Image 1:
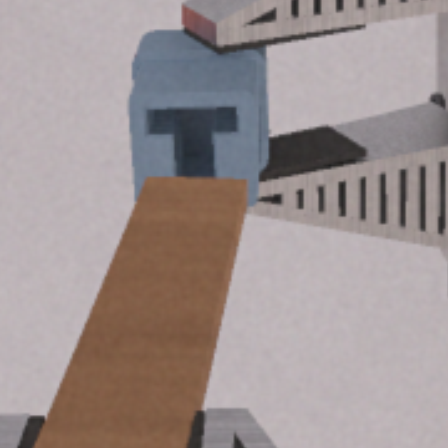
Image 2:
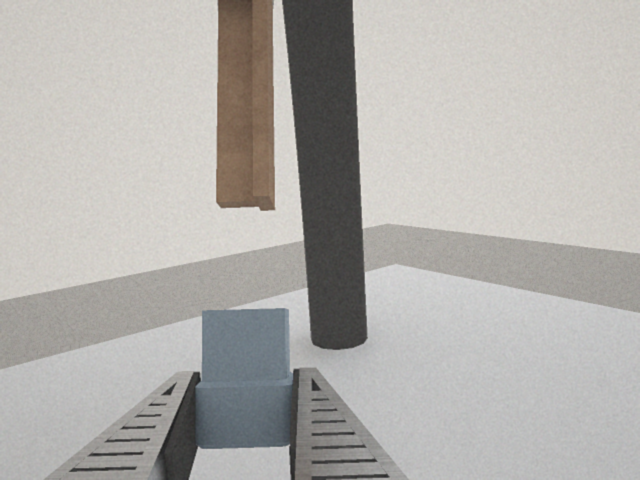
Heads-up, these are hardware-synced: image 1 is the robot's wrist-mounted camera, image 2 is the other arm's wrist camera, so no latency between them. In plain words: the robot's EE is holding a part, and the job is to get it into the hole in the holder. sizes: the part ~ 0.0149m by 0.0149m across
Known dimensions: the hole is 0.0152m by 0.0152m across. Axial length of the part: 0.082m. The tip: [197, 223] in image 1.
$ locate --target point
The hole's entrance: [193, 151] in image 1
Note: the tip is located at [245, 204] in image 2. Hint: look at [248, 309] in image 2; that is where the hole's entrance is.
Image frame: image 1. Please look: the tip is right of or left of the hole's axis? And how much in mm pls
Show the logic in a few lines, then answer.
Tip at [197, 223], hole at [193, 151]
Gap along the axis ≈ 28.8 mm
Pushed straight in, it lands at [209, 152]
Its miss has a component of 15.3 px right
Scale that way ≈ 5.89 px/mm
Offset = 15.3 / 5.89 = 2.6 mm
=> Right, 2.6 mm
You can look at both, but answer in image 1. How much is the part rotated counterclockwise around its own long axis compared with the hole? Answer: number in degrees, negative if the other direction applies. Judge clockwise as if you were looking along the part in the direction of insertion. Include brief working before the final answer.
Across its tip, its midline runs from [148, 222] to [247, 225]
Matched to the hole, that would run from [148, 223] to [247, 223]
So it's rolled about 2° clockwise
=> -2
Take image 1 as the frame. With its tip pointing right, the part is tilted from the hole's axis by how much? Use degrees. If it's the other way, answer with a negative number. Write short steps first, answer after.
Tip at [197, 223]
50 mm back along its center line: [142, 409]
If it were straight, that would be at [168, 409]
The difference has a component of 25.9 px left
At about 8.81 px/mm, that's 25.9 / 8.81 = 2.9 mm
Its tail end leans asin(2.9 / 50) = 3° that way, so its tip points right
=> 3
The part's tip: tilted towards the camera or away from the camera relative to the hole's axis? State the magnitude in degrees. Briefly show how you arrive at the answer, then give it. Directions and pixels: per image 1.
Tip at [197, 223]
50 mm back along its center line: [142, 409]
If it were straight, that would be at [168, 409]
The difference has a component of 4.8 px away from the camera
At about 7.58 px/mm, that's 4.8 / 7.58 = 0.6 mm
Its tail end leans asin(0.6 / 50) = 1° that way, so its tip points towards the camera
=> Towards, 1°
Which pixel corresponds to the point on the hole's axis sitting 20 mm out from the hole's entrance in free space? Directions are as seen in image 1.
[184, 199]
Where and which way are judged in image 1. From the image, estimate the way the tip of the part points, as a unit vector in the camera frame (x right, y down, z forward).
[0.07, -0.34, 0.94]
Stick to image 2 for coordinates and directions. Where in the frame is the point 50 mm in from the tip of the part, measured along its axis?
[245, 40]
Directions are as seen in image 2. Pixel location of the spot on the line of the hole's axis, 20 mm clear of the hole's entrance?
[247, 237]
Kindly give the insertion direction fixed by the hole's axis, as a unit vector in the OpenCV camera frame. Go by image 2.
[0.03, 0.99, -0.15]
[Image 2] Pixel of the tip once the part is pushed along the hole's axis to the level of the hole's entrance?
[246, 309]
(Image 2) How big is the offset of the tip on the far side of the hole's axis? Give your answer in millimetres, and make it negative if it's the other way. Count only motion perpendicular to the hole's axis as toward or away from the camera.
-2.6
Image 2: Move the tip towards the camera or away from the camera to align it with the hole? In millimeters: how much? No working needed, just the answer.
Away, 2.6 mm
